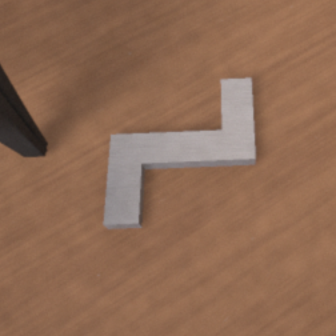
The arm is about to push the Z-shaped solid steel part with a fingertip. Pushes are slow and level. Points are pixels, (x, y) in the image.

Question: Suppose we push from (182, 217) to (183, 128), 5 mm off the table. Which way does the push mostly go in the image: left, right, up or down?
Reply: up

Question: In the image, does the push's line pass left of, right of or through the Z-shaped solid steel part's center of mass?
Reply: Through it

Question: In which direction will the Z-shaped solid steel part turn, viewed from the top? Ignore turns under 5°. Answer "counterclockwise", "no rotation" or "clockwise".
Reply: no rotation
